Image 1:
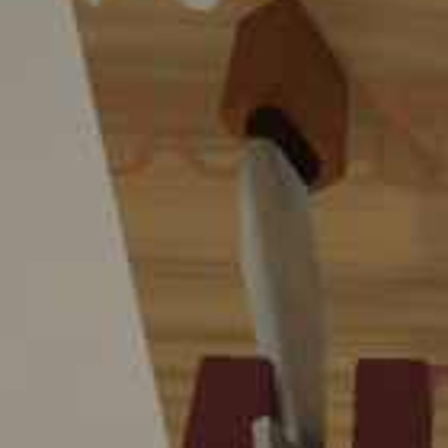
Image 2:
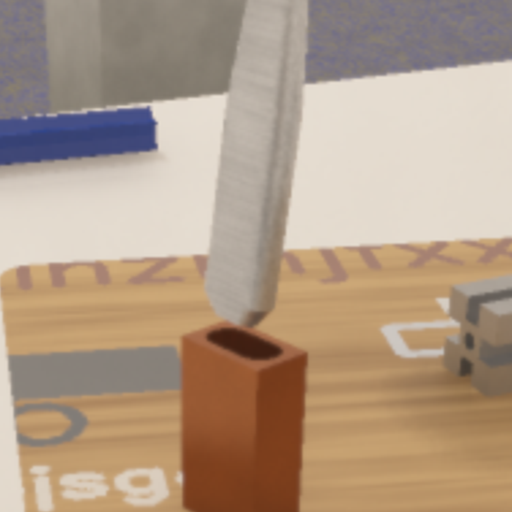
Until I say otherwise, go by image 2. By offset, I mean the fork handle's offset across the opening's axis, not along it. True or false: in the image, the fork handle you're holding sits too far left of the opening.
True
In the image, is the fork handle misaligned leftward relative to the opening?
Yes
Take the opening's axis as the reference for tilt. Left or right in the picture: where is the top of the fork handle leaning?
Right
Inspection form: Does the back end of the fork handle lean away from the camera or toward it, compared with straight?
The back end leans 5° away from the camera.
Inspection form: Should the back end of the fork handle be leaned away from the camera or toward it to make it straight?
The back end should be leaned 5° toward the camera.
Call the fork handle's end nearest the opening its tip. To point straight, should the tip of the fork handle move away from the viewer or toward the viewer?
away
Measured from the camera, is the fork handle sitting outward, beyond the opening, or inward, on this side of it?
Inward
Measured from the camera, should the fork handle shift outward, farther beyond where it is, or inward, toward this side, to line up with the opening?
Outward
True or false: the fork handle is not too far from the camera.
True
